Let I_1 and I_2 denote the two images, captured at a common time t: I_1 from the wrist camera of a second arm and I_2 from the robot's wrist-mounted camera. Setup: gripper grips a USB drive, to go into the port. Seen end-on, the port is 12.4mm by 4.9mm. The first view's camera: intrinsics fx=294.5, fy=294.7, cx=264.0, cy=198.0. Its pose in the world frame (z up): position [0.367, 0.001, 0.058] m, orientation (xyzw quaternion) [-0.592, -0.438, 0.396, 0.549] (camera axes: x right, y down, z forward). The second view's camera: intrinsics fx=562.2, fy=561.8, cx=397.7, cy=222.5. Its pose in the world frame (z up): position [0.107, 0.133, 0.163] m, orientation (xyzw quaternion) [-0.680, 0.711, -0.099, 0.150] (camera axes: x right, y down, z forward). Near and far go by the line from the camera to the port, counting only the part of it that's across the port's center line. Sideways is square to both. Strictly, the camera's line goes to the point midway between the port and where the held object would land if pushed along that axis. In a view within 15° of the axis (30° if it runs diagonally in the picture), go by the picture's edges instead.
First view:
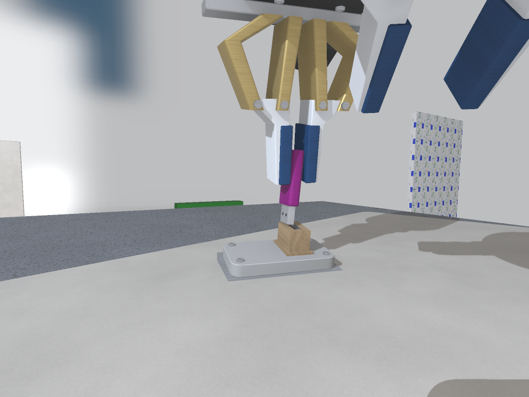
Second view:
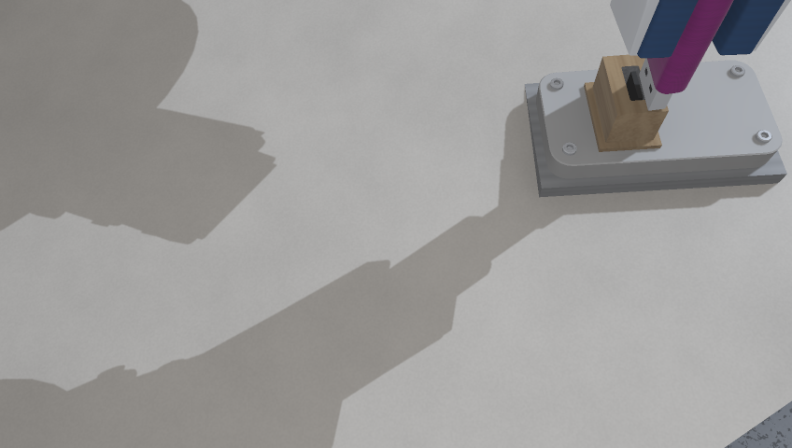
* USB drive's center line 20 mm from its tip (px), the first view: (289, 192)
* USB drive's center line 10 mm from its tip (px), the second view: (661, 69)
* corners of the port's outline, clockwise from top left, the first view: (286, 223), (293, 223), (301, 229), (294, 229)
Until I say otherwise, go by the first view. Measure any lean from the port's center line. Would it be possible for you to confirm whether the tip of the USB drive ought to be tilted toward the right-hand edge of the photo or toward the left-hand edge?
It ought to be tilted toward the right-hand edge.
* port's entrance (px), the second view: (634, 82)
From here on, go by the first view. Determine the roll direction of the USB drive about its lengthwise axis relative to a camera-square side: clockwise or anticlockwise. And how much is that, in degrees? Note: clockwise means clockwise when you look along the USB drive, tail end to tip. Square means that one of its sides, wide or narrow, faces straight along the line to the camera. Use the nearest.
24 deg anticlockwise
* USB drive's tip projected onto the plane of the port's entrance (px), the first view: (286, 224)
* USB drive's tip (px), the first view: (286, 223)
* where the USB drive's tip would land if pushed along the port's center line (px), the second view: (650, 93)
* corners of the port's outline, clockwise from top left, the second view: (621, 66), (638, 65), (648, 99), (630, 100)
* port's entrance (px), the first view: (294, 226)
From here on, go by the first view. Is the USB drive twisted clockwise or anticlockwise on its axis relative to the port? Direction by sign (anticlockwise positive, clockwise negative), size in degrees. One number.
1
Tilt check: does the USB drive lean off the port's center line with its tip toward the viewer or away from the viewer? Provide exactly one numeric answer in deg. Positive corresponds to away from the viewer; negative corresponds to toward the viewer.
-8
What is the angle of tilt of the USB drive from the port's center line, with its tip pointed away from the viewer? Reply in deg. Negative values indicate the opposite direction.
-8
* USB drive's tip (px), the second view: (651, 91)
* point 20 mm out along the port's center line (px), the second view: (658, 27)
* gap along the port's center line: 1 mm
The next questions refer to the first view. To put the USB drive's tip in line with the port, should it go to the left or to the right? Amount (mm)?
5 mm right
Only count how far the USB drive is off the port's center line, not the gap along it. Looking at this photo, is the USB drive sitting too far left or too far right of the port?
It's sitting too far left.
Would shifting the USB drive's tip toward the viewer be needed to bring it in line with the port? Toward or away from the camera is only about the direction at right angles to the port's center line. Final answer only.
yes
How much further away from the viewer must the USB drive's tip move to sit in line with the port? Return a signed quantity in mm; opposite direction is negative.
-2
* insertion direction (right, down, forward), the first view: [-0.05, 0.98, 0.21]
